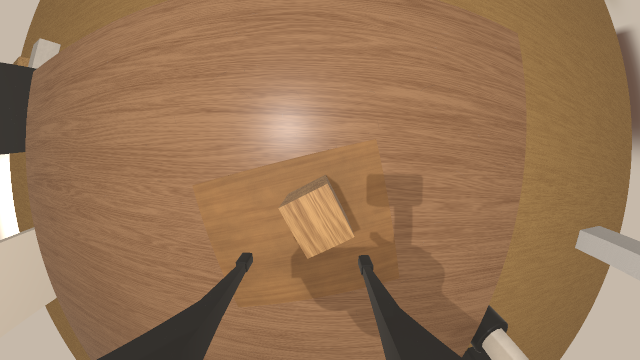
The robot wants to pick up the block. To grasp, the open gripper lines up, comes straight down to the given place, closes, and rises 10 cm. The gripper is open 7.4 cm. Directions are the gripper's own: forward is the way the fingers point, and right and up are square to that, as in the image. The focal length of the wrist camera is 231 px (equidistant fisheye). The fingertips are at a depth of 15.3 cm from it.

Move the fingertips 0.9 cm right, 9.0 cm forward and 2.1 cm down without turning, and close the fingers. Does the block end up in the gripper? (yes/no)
no
